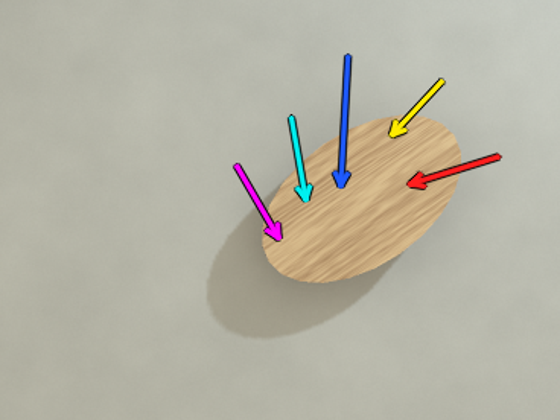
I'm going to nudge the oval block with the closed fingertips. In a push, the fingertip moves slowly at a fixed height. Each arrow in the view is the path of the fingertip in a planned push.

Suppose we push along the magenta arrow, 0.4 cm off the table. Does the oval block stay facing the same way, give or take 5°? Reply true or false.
false

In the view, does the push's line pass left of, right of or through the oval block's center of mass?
Left of it

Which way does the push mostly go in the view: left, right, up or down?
down
